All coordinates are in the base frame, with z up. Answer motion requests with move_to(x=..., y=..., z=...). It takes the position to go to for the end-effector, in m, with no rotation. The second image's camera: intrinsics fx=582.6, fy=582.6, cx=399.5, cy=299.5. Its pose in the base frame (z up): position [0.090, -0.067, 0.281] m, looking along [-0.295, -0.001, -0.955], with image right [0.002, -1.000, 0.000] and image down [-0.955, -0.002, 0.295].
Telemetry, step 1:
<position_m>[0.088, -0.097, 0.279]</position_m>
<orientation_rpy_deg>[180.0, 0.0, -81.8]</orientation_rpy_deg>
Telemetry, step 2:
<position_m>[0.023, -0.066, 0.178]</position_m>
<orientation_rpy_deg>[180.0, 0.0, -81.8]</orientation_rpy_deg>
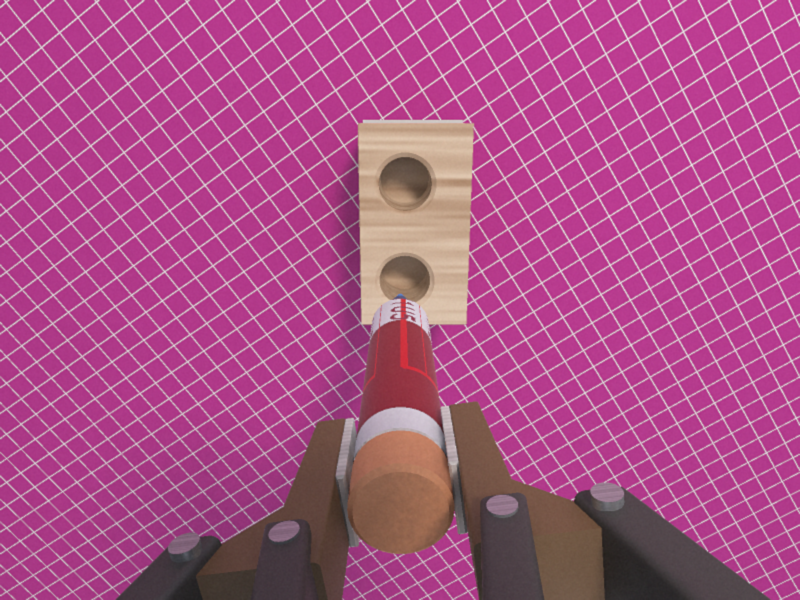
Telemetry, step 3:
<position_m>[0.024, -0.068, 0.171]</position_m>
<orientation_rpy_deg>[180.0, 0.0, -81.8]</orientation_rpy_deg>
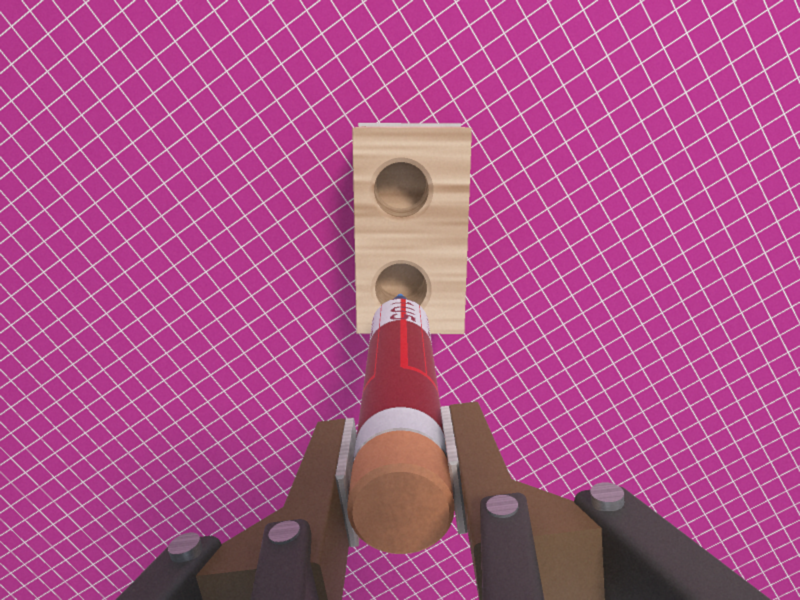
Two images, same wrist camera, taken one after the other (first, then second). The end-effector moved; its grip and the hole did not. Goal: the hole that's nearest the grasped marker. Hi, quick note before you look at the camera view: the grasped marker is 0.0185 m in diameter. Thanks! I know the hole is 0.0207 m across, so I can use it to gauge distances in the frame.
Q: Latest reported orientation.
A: [180.0, 0.0, -81.8]
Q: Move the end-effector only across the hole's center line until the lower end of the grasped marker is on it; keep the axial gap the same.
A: move_to(x=0.024, y=-0.068, z=0.171)
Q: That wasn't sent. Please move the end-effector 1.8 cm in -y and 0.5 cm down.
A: move_to(x=0.024, y=-0.086, z=0.166)
